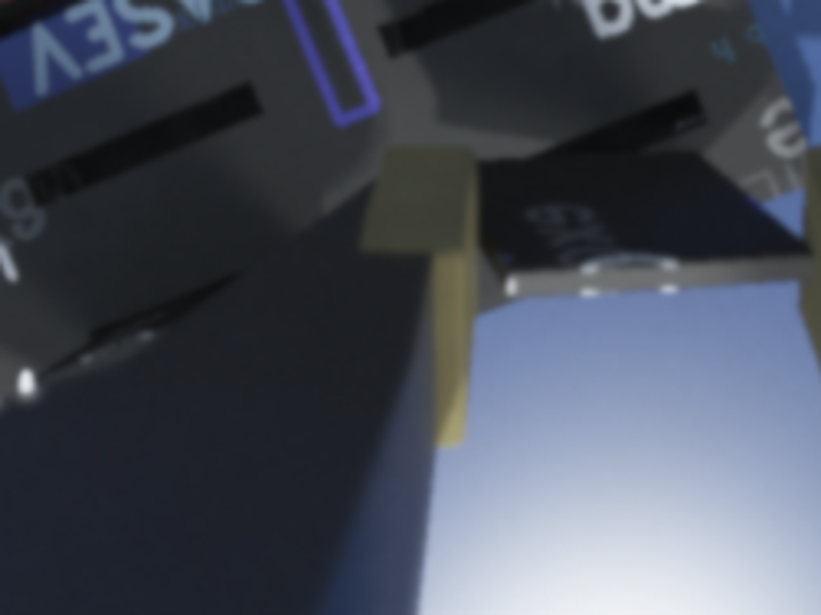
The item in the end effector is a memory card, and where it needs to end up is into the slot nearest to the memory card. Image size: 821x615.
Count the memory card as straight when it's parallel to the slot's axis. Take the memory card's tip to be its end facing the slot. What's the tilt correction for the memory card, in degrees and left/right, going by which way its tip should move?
17° right
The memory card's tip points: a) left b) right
a
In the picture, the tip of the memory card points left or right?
left
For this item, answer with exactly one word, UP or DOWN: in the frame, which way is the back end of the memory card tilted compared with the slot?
DOWN
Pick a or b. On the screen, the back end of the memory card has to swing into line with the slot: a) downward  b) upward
b
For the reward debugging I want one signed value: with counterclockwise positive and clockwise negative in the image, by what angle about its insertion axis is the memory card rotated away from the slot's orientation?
-23°
